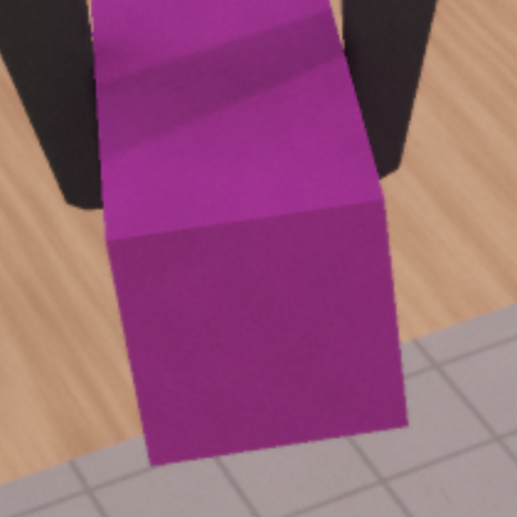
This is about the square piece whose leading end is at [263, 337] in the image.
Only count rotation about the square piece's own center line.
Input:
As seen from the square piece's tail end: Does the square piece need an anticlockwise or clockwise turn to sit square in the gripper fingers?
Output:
anticlockwise

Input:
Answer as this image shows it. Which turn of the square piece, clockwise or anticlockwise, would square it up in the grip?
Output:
clockwise

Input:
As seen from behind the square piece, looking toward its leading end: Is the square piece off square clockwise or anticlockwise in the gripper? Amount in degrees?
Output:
clockwise, 3 degrees

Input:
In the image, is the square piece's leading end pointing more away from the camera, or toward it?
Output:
toward

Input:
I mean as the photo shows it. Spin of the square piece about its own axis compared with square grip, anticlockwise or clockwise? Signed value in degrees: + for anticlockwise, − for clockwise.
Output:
+3
